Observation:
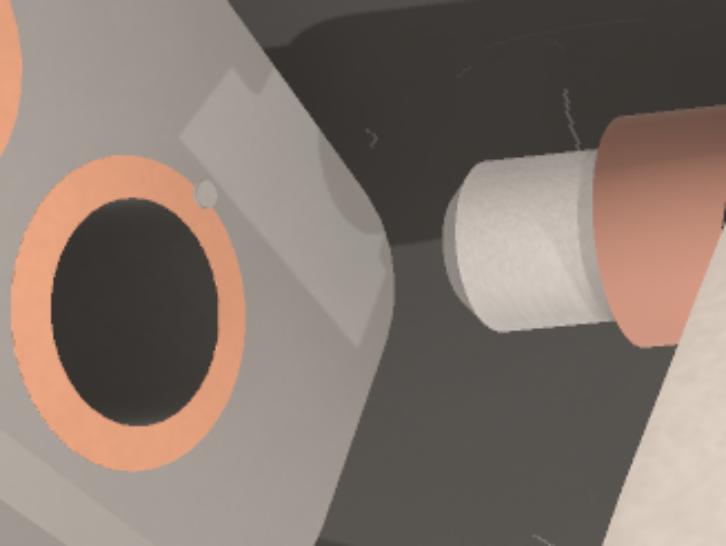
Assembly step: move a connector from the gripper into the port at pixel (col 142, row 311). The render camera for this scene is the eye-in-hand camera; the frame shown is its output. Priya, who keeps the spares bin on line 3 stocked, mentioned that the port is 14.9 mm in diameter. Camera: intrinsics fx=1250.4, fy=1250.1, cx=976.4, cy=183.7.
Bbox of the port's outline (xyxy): [50, 198, 218, 425]
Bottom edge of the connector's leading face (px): (478, 308)
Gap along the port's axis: 11.5 mm
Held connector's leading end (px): (472, 248)
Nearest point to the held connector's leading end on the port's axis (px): (311, 293)
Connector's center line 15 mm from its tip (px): (648, 230)
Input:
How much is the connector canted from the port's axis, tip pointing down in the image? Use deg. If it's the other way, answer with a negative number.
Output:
0
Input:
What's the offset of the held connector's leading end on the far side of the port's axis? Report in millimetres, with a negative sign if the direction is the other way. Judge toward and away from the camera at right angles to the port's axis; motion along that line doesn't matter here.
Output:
22.8
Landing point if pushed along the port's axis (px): (339, 262)
